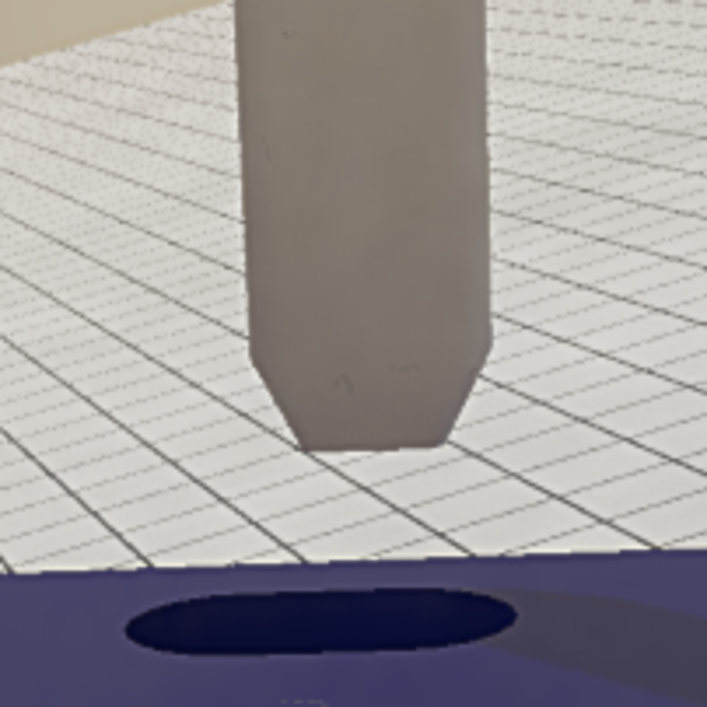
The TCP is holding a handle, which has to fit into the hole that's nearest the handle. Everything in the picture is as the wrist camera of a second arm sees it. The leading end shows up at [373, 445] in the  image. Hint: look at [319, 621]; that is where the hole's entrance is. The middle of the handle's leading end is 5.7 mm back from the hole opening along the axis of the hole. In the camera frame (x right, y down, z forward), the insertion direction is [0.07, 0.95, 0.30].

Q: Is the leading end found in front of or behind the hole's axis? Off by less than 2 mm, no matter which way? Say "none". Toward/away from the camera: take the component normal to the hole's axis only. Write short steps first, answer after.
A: Leading end at [373, 445], hole at [319, 621]
Gap along the axis ≈ 5.7 mm
Pushed straight in, it lands at [377, 576]
Its miss has a component of 42.4 px away from the viewer
Scale that way ≈ 6.24 px/mm
Offset = 42.4 / 6.24 = 6.8 mm
Final answer: Behind

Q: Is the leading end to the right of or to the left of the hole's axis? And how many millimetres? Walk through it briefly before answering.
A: Leading end at [373, 445], hole at [319, 621]
Gap along the axis ≈ 5.7 mm
Pushed straight in, it lands at [377, 576]
Its miss has a component of 60.0 px to the right
Scale that way ≈ 23.93 px/mm
Offset = 60.0 / 23.93 = 2.5 mm
Final answer: Right, 2.5 mm

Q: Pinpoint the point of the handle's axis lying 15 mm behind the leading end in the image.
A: [361, 86]

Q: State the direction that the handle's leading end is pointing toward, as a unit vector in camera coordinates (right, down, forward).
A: [0.07, 0.95, 0.30]

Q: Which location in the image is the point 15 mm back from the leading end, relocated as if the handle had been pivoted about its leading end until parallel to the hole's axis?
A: [361, 86]

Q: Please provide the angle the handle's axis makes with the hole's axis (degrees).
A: 0°
